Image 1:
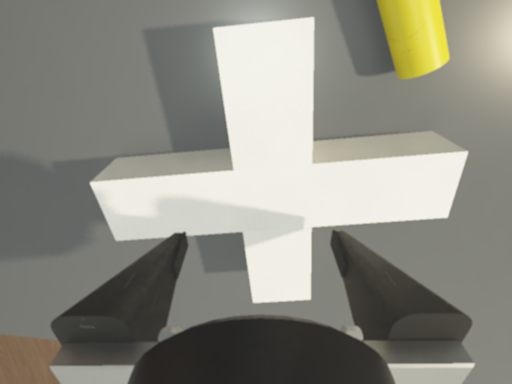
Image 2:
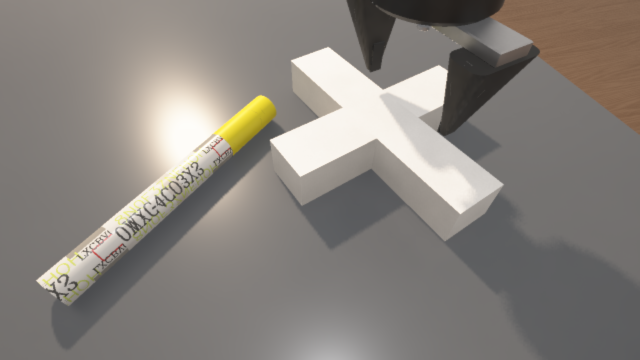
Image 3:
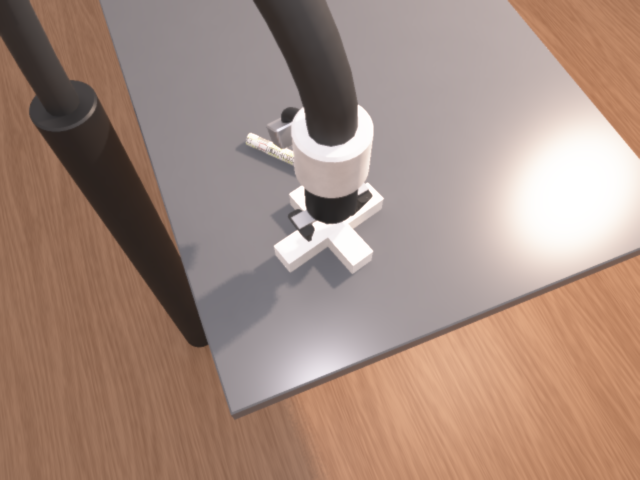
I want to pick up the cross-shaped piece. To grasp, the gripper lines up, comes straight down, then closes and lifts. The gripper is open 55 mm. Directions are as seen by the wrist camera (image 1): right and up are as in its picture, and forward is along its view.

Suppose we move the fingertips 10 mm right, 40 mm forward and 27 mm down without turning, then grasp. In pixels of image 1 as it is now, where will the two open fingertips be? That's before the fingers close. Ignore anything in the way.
(225, 277) and (329, 276)

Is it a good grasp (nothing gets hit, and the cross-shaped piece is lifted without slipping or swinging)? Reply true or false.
true
